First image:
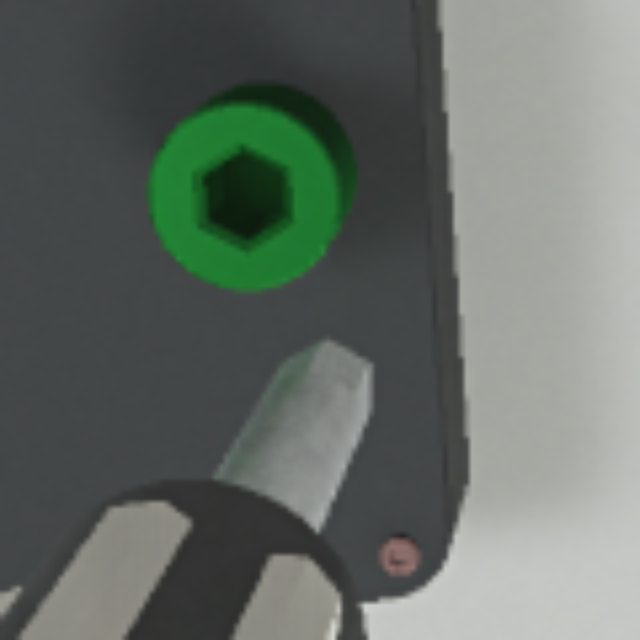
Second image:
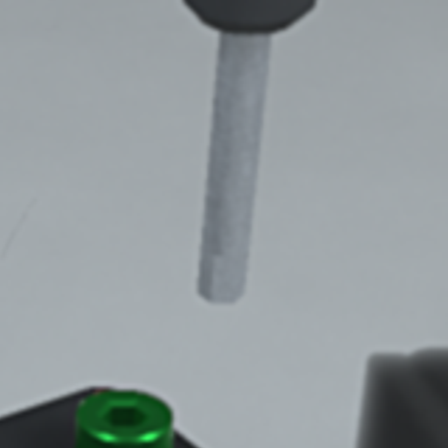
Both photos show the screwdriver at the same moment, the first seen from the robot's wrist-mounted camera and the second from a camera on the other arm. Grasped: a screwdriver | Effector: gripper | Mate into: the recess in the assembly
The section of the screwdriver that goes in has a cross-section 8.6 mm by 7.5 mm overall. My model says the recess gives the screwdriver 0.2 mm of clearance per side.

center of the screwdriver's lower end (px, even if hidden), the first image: (327, 384)
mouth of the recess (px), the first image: (243, 197)
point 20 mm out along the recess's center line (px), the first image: (199, 248)
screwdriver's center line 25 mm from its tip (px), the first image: (275, 486)
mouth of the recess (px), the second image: (125, 413)
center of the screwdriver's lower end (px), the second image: (220, 295)
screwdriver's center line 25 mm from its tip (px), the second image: (233, 164)
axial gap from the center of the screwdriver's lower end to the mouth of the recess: 26.6 mm
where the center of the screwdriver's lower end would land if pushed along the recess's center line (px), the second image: (208, 421)
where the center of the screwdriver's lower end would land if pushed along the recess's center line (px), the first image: (370, 301)

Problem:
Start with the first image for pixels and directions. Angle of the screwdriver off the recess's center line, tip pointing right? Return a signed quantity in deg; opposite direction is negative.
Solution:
0

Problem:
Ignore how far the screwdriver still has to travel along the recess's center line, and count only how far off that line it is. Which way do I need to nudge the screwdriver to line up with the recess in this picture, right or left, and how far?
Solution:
Left, 12.0 mm

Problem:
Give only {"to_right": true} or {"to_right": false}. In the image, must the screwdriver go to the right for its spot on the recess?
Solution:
{"to_right": false}

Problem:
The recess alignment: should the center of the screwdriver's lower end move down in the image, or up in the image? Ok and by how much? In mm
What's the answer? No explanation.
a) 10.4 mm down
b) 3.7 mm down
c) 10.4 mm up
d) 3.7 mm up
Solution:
c

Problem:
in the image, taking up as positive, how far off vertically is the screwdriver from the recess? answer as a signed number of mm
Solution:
-10.4 mm

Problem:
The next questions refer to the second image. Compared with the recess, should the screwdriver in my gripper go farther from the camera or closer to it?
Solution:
It should go farther from the camera.
